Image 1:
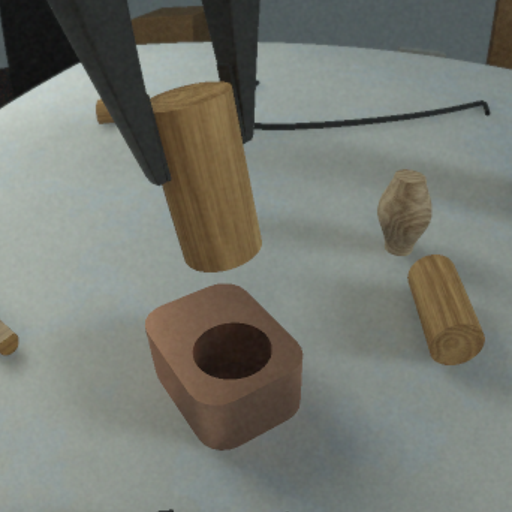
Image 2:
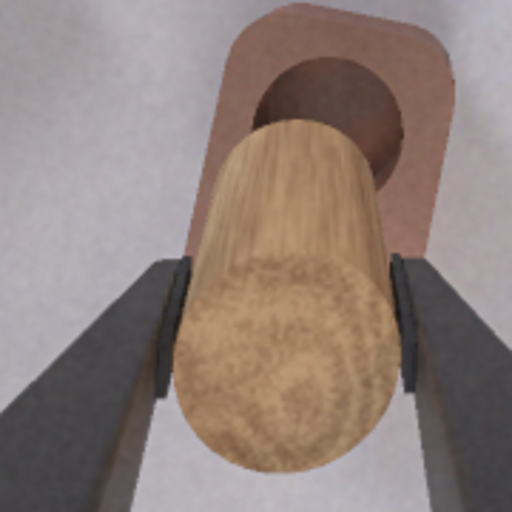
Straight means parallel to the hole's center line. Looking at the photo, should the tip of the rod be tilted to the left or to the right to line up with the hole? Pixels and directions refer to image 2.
To the right.
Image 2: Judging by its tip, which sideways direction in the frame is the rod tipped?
Left
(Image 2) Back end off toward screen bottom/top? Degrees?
Toward screen bottom, 6°
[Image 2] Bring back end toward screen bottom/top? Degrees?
Toward screen top, 6°
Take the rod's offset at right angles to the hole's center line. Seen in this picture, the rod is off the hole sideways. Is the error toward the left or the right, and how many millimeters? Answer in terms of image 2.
Toward the left, 1.1 mm
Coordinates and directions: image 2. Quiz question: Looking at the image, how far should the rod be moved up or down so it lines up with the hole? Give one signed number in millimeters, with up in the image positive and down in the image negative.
+2.1 mm
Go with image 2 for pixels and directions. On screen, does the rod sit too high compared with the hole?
No
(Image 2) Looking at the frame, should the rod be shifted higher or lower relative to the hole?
Higher
